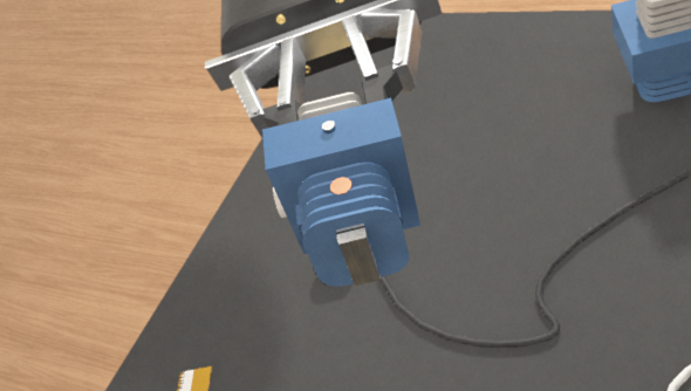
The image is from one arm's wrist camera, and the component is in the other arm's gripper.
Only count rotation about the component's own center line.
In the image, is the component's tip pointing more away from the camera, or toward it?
Toward
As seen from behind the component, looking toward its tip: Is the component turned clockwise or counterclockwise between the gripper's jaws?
Counterclockwise
